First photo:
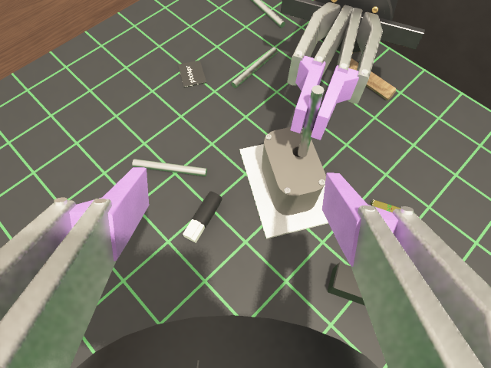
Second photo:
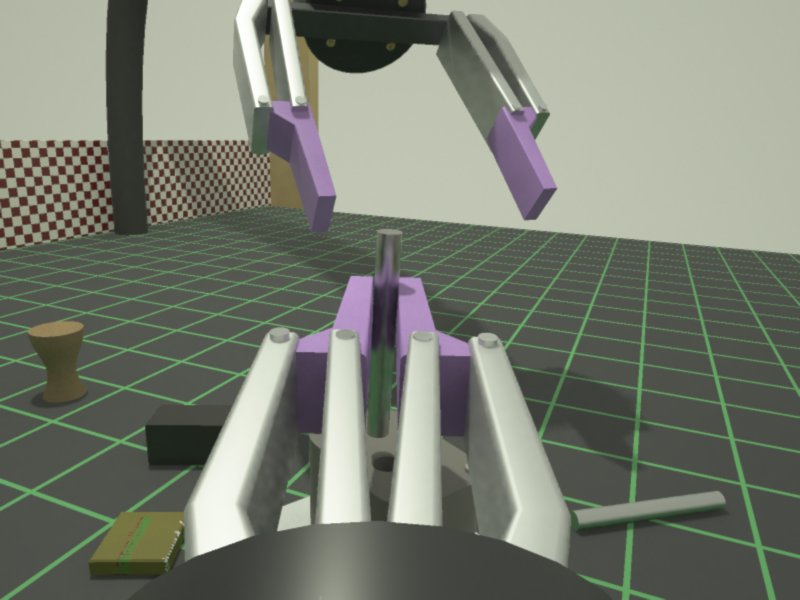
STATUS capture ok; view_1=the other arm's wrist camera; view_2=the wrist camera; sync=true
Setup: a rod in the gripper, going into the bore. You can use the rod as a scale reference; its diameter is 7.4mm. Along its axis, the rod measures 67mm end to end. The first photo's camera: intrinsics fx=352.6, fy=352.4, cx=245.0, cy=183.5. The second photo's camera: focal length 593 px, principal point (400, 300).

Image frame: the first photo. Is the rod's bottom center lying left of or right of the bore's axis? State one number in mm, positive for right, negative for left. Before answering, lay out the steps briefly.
Bottom at (302, 153), bore at (298, 151)
Gap along the axis ≈ 7.9 mm
Pushed straight in, it lands at (300, 158)
Its miss has a component of 3.8 px right
Scale that way ≈ 1.27 px/mm
Offset = 3.8 / 1.27 = 3.0 mm
=> 3.0

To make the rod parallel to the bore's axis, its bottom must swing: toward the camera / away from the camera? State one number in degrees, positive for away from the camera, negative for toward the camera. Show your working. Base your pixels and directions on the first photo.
If it were straight, the rod would be seen about 33° from end-on
It's seen about 36° from end-on
Its top leans 36 - 33 = 3° away from the camera, so its bottom points toward the camera
=> 3

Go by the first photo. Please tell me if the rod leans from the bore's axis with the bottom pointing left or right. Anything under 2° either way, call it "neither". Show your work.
Bottom at (302, 153)
50 mm back along its center line: (313, 108)
If it were straight, that would be at (314, 112)
The difference has a component of 2.1 px left
At about 1.56 px/mm, that's 2.1 / 1.56 = 1.3 mm
Its top leans asin(1.3 / 50) = 1° that way, so its bottom points right
=> neither

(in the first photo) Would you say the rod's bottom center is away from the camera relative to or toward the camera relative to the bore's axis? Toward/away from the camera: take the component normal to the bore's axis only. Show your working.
The first photo: bottom at (302, 153), bore at (298, 151)
The second photo: bottom at (377, 431), bore at (387, 462)
Let g be the gap along the axis, d the offset away from the first photo's camera, and s the offset to the right in the first photo
s ≈ 3.0 mm
In the first photo it looks -0.7 mm out along the axis: 0.54 g + 0.84 d - 0.01 s = -0.7
In the second photo it looks 9.6 mm out along the axis: 0.86 g - 0.52 d - 0.04 s = 9.6
Solving: g = 7.8 mm, d = -5.8 mm
=> toward

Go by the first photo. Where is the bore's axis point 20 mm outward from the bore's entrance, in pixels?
(302, 137)

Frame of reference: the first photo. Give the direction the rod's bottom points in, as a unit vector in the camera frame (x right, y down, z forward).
[0.00, 0.50, 0.86]

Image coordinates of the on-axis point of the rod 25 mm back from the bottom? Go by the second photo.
(381, 362)

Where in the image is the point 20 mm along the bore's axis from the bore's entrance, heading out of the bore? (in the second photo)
(389, 406)

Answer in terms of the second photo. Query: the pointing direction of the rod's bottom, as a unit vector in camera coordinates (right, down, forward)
[-0.07, 0.94, 0.33]

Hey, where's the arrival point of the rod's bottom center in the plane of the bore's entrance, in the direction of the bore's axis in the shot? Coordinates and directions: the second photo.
(377, 453)

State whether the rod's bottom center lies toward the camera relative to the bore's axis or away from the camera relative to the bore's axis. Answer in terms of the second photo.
away

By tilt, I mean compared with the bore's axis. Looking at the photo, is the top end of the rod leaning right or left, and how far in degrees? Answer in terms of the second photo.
Right, 2°

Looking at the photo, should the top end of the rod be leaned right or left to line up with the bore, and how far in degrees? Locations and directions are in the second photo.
Left, 2°
